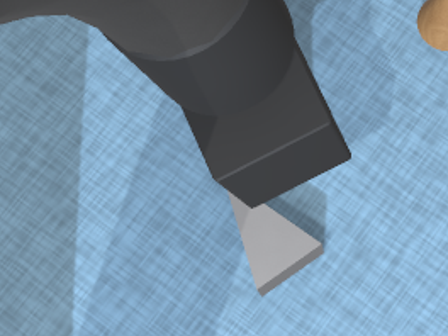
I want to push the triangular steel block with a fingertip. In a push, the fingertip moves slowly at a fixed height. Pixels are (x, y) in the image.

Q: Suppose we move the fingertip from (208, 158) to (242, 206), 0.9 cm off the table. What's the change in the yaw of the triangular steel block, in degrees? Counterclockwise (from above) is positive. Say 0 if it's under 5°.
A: 0
